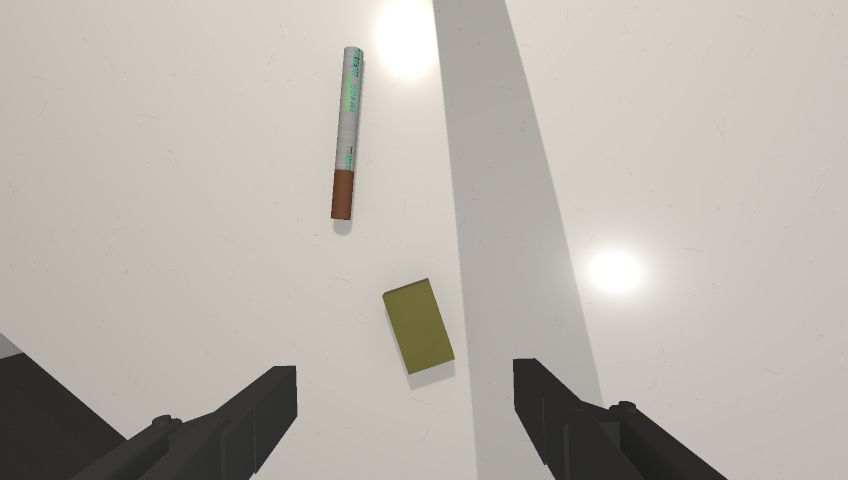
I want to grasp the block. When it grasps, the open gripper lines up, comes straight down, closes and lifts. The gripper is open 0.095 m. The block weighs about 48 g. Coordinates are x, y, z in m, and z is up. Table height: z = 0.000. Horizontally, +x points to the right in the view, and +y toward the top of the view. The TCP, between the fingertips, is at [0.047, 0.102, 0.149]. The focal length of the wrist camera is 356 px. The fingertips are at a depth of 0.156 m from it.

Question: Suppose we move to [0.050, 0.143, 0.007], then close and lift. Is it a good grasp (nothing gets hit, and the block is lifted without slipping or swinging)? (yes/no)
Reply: no

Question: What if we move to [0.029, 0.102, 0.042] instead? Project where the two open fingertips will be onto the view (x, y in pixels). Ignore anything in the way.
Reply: [323, 329] and [452, 325]

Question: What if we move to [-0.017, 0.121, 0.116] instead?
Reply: [198, 327] and [377, 322]

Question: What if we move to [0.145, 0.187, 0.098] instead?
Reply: [496, 207] and [659, 202]
